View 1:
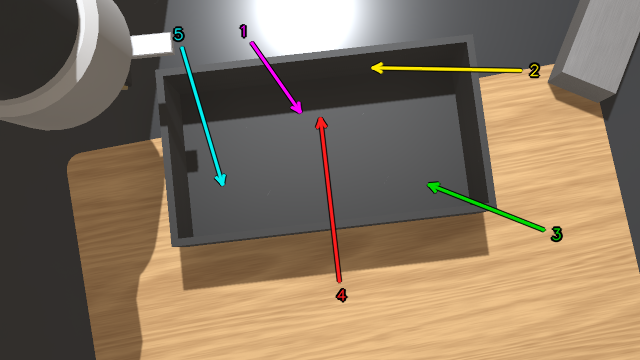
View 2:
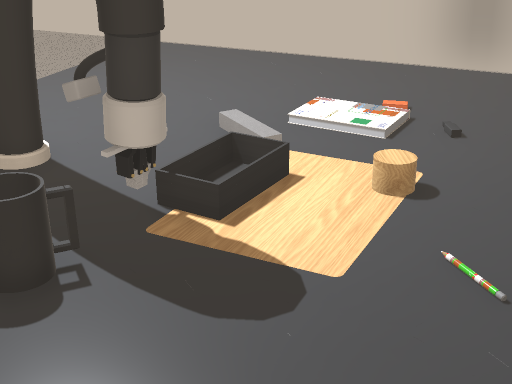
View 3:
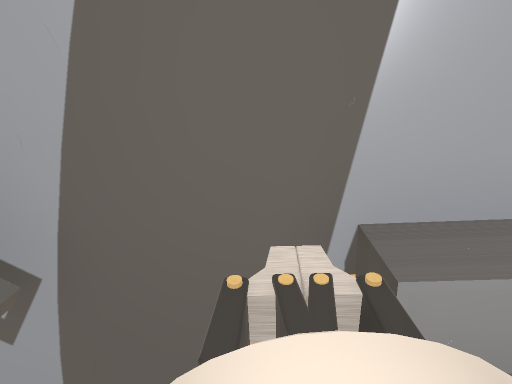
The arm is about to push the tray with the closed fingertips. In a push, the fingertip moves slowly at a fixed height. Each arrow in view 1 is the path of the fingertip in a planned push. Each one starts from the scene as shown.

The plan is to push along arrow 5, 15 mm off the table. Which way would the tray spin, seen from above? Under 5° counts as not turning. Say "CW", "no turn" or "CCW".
CCW

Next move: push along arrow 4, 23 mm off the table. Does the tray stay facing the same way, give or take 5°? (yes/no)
yes

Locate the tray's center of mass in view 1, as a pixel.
(324, 147)

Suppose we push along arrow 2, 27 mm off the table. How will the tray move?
It slides, and turns counterclockwise by about 20° (seen from above).
